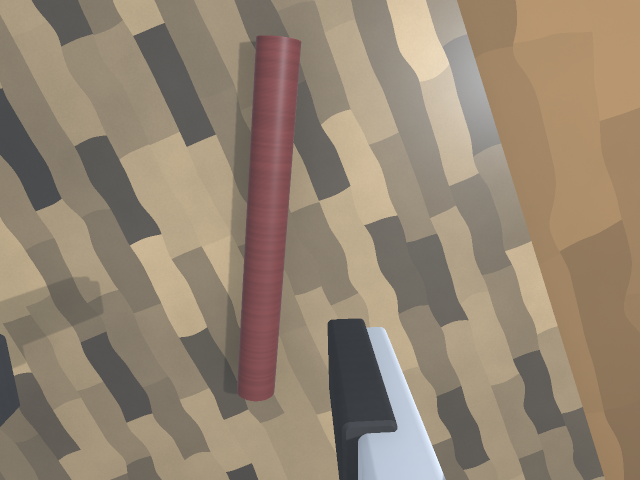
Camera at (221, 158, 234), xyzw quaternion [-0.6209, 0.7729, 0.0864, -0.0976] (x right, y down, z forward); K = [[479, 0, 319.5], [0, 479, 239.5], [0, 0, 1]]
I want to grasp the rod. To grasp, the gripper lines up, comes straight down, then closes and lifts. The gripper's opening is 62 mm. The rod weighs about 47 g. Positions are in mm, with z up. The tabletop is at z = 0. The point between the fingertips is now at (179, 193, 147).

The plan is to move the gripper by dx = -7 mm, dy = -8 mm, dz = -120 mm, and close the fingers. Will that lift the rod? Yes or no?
No

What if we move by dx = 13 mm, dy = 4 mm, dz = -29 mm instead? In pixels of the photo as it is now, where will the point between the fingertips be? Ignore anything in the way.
(171, 262)

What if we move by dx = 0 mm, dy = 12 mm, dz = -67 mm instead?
(188, 270)

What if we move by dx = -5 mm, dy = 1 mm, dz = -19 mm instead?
(195, 343)

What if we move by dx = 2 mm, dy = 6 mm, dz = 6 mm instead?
(130, 377)
